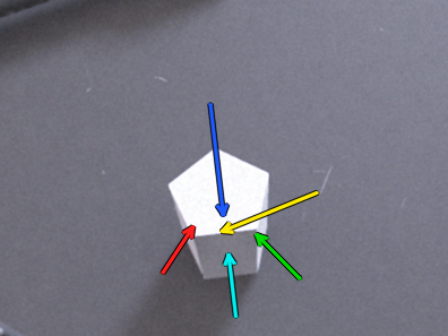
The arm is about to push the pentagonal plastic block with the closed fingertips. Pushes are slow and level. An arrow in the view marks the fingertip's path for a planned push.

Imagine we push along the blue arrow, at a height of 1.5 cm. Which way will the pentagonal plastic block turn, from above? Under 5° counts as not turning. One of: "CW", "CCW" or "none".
none
